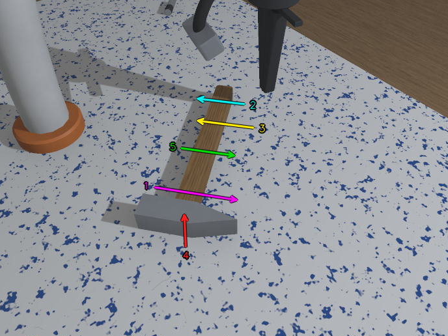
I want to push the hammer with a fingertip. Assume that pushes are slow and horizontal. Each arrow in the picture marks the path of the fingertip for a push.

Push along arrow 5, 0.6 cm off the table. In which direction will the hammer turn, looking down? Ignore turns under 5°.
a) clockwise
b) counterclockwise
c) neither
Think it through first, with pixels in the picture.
The push goes from (181, 148) to (233, 155).
In the picture, it goes mostly right.
The center of mass is at (182, 206). Projected to the push's height, it's at (183, 210).
The push's line passes above the center of mass.
Pushing right, above the center of mass, turns it clockwise.
Answer: a
